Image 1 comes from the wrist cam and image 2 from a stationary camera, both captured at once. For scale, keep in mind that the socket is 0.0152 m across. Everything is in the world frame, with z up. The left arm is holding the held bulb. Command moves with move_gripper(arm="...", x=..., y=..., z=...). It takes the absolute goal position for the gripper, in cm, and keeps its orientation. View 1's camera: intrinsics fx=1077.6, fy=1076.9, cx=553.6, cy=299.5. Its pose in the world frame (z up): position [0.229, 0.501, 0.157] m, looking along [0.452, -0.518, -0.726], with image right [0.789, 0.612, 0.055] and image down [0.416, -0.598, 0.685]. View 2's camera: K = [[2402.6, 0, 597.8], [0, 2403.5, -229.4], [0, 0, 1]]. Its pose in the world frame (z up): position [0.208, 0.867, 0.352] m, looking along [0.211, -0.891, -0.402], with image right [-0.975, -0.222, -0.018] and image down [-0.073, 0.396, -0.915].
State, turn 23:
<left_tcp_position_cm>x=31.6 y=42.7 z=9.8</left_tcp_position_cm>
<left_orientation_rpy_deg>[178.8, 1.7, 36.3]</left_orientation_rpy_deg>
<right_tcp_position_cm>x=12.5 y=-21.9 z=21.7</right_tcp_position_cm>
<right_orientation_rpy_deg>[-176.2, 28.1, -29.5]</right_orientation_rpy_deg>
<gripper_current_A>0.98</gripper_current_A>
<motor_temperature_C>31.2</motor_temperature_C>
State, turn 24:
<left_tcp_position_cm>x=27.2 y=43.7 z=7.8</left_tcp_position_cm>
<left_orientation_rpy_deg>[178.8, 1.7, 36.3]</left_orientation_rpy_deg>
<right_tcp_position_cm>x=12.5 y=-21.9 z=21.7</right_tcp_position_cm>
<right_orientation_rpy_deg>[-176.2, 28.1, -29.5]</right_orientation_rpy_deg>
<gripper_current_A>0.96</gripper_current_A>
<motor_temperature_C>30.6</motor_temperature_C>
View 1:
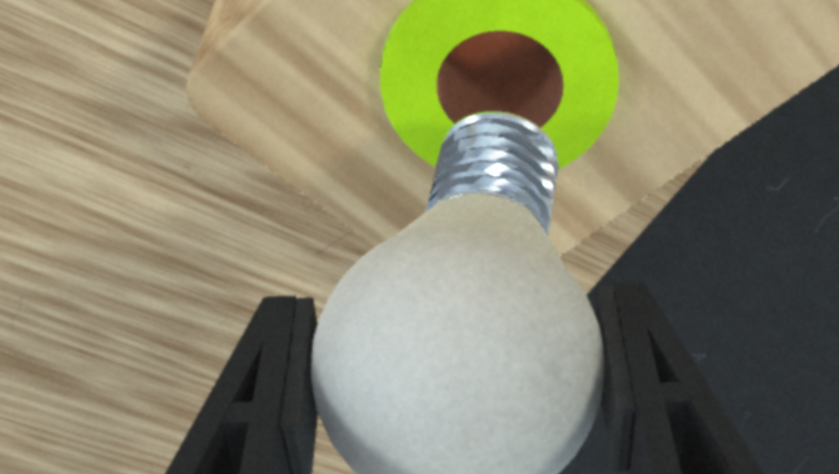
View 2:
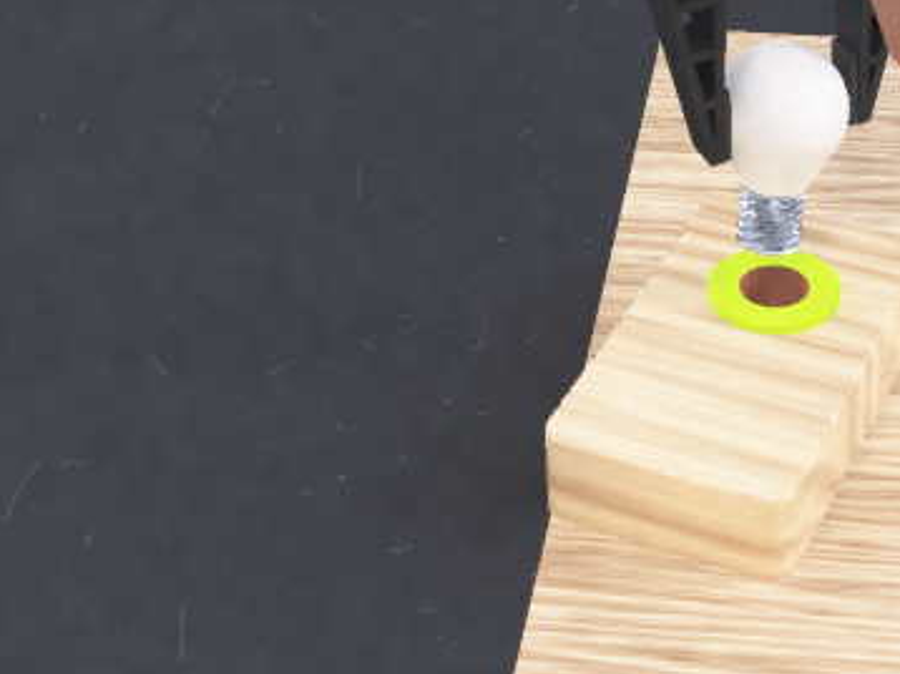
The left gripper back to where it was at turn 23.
move_gripper(arm="left", x=31.6, y=42.7, z=9.8)
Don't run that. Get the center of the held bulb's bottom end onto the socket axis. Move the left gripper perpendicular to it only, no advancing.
move_gripper(arm="left", x=27.0, y=44.0, z=7.8)
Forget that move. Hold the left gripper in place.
move_gripper(arm="left", x=27.2, y=43.7, z=7.8)
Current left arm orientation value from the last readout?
[178.8, 1.7, 36.3]
